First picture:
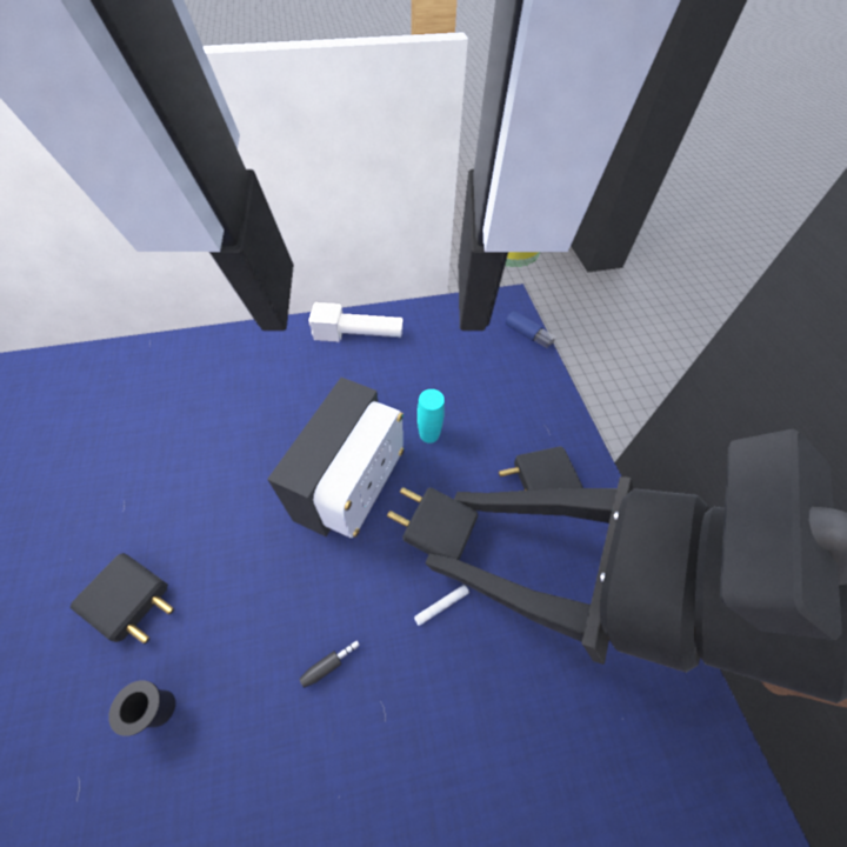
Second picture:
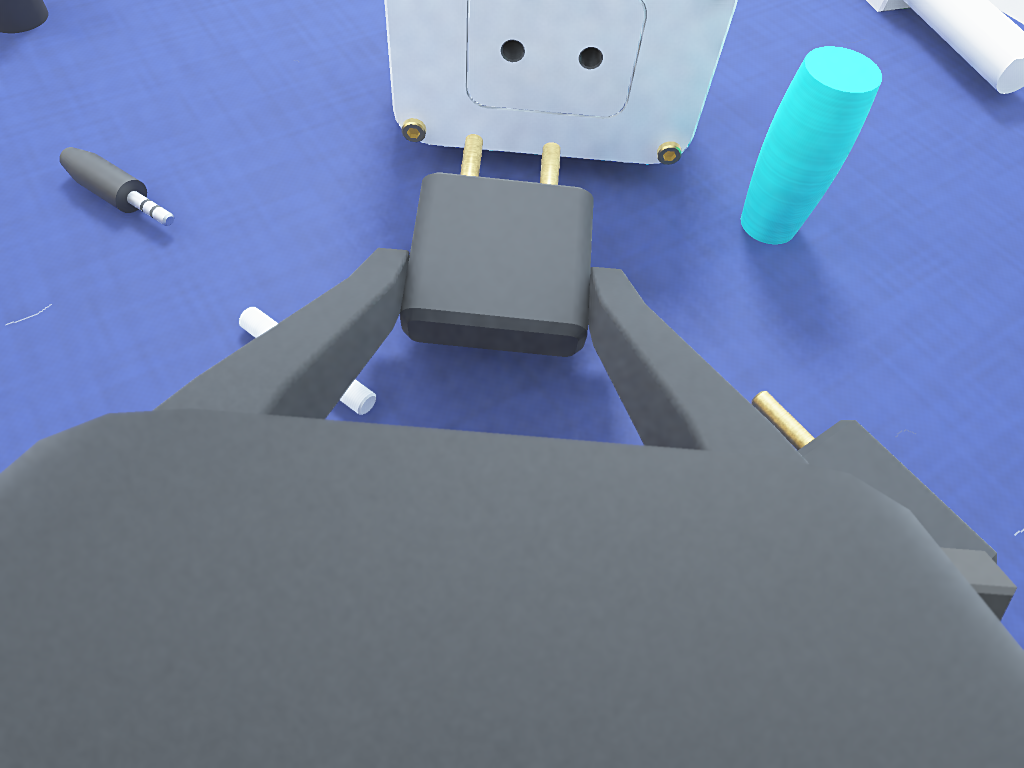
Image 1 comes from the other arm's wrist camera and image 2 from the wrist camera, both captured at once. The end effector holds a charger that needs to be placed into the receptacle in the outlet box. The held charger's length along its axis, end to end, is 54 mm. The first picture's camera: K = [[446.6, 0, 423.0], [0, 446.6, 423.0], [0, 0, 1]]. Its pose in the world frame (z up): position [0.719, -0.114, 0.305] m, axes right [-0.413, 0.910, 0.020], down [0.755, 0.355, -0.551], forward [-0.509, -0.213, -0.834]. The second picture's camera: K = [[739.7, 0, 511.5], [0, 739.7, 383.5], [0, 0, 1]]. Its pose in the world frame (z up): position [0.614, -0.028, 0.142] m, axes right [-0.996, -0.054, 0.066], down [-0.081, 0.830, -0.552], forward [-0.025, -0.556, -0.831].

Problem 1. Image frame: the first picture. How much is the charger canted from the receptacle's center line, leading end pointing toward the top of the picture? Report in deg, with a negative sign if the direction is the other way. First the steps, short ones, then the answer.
Leading end at (394, 501)
50 mm back along its center line: (461, 536)
If it were straight, that would be at (463, 531)
The difference has a component of 6.0 px toward the bottom of the picture
At about 1.55 px/mm, that's 6.0 / 1.55 = 3.9 mm
Its tail end leans asin(3.9 / 50) = 4° that way, so its leading end points toward the top of the picture
Answer: +4
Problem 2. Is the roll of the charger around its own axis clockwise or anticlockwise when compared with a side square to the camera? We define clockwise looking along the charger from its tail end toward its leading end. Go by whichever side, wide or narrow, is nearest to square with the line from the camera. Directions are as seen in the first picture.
Clockwise
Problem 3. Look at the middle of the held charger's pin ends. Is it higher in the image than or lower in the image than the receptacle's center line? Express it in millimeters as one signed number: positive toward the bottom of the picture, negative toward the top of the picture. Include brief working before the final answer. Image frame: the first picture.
Leading end at (394, 501), receptacle at (376, 473)
Gap along the axis ≈ 16.9 mm
Pushed straight in, it lands at (372, 491)
Its miss has a component of 18.2 px toward the bottom of the picture
Scale that way ≈ 1.5 px/mm
Offset = 18.2 / 1.5 = 12.1 mm
Answer: +12.1
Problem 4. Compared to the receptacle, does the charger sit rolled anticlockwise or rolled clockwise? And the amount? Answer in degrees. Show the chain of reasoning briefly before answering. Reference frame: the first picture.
Across its leading end, its midline runs from (386, 516) to (402, 487)
Matched to the receptacle, that would run from (386, 516) to (402, 487)
So it's rolled about 0°
Answer: 0°
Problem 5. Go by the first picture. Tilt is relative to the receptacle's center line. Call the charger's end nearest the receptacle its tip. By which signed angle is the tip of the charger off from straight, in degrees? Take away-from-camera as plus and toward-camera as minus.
-8°
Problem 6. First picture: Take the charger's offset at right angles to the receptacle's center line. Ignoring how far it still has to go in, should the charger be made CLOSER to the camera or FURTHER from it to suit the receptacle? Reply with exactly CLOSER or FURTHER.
CLOSER
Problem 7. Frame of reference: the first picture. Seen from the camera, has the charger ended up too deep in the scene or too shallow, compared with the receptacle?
Too deep
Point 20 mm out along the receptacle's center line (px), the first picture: (403, 485)
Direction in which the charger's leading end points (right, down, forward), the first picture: [-0.89, -0.45, 0.08]
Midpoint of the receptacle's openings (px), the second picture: (551, 54)
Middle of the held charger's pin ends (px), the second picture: (513, 143)
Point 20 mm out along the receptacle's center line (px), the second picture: (549, 105)
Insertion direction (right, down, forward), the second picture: [0.05, -0.83, 0.56]
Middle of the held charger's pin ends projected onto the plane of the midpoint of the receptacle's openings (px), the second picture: (516, 100)
